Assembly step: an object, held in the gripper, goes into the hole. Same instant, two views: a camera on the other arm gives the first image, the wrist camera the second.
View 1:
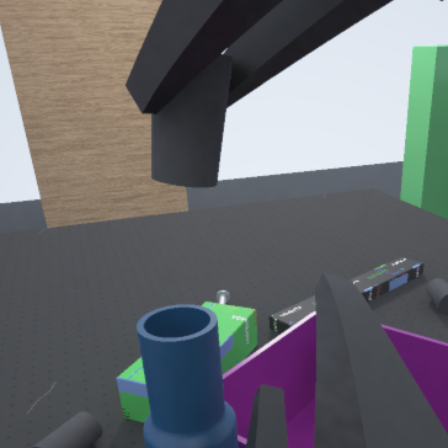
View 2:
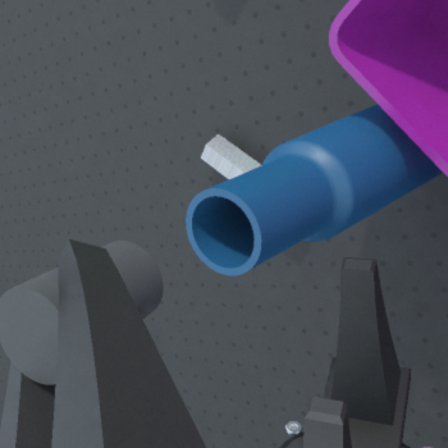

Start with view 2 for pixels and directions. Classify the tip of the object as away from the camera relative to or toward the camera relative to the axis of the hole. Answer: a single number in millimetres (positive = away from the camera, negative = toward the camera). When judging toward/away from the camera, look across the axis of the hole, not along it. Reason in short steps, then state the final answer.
View 2: tip at [128, 279], hole at [221, 232]
View 1: tip at [184, 180], hole at [177, 321]
Let g be the gap along the axis, d the offset away from view 2's camera, and s the offset downward in view 2
s ≈ 0.0 mm
In view 2 it looks 22.2 mm out along the axis: 0.68 g + 0.74 d = 22.2
In view 1 it looks 37.9 mm out along the axis: 0.89 g - 0.2 d - 0.41 s = 37.9
Solving: g = 40.9 mm, d = -7.6 mm
Answer: -7.6
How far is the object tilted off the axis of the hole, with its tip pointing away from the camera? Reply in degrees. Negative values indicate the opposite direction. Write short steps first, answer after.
Tip at [128, 279]
30 mm back along its center line: [39, 332]
If it were straight, that would be at [22, 331]
The difference has a component of 12.9 px toward the camera
At about 2.61 px/mm, that's 12.9 / 2.61 = 4.9 mm
Its back end leans asin(4.9 / 30) = 9° that way, so its tip points away from the camera
Answer: 9
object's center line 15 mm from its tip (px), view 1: [188, 122]
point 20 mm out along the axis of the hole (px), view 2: [170, 258]
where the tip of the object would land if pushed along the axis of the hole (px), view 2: [241, 222]
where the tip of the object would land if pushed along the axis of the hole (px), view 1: [198, 314]
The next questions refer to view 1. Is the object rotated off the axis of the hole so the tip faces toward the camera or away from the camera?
toward
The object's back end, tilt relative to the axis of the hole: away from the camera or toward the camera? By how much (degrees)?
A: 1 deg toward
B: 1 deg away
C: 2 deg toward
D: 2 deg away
D
